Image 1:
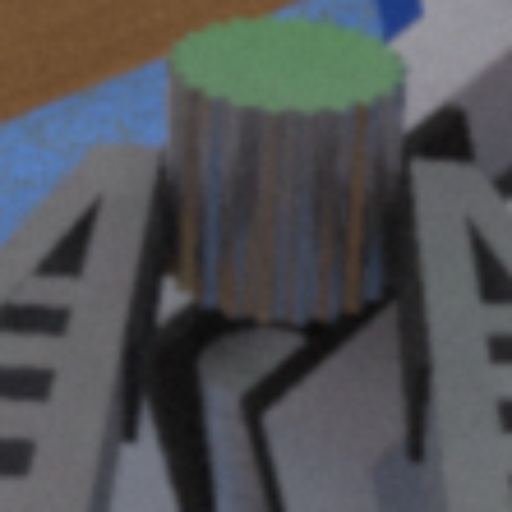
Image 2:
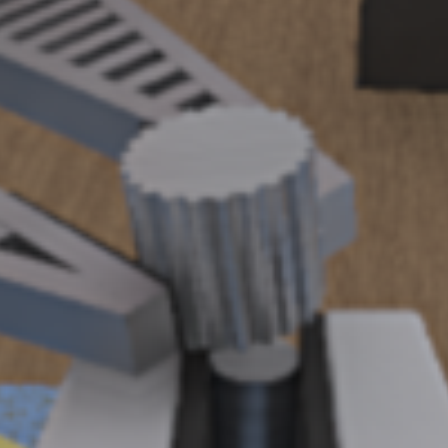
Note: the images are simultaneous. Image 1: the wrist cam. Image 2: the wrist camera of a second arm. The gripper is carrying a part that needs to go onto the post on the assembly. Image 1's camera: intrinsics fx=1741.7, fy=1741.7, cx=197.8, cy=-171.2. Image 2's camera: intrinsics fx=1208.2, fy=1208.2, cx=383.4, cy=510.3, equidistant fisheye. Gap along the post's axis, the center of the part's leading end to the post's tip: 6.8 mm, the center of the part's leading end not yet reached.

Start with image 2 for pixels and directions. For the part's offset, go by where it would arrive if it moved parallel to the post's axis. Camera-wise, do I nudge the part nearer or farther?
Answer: farther
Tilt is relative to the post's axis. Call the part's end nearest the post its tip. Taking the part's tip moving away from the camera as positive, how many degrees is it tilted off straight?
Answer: 5°
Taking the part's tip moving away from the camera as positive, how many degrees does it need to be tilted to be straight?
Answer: -5°
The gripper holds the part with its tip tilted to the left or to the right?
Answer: The tip is tilted to the right.
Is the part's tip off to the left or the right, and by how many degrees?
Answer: The right, 6°
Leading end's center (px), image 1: (277,261)
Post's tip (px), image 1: (256,359)
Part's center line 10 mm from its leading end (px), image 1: (284,114)
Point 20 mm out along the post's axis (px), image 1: (220,67)
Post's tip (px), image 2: (254,356)
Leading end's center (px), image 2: (236,295)
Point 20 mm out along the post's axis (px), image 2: (258,137)
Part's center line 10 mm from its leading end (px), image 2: (221,189)
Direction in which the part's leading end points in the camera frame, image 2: [0.03, 0.69, 0.73]
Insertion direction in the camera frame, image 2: [-0.07, 0.76, 0.65]
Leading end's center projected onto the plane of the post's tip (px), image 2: (236,366)
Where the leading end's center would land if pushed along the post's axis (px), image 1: (289,357)
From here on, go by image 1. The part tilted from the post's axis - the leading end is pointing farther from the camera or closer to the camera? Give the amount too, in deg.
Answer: Farther, 1°
